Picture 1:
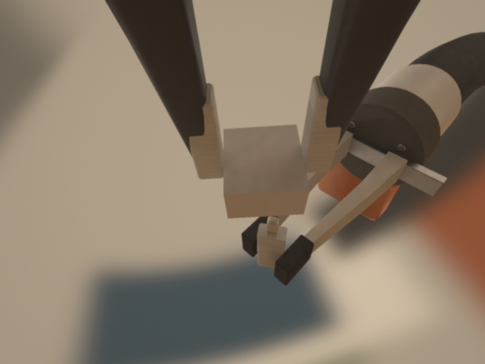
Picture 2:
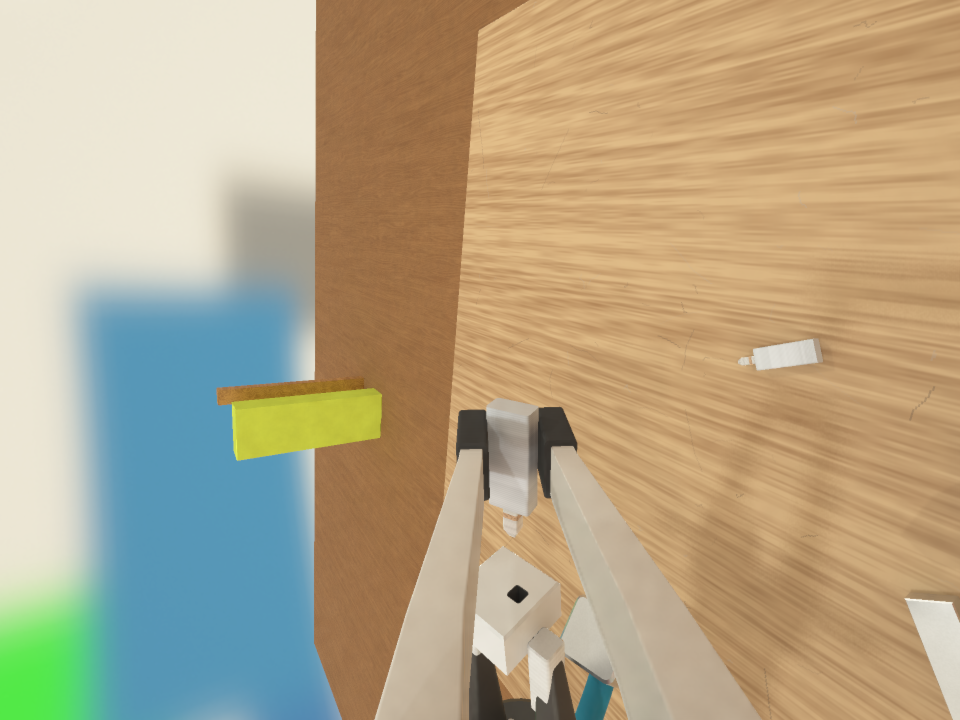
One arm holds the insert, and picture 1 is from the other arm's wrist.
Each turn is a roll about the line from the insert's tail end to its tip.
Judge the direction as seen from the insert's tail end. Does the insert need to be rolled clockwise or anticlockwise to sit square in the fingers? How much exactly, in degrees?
32° anticlockwise

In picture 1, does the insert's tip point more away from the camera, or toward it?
toward

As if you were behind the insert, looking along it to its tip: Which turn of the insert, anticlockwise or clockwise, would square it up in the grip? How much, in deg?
32° anticlockwise
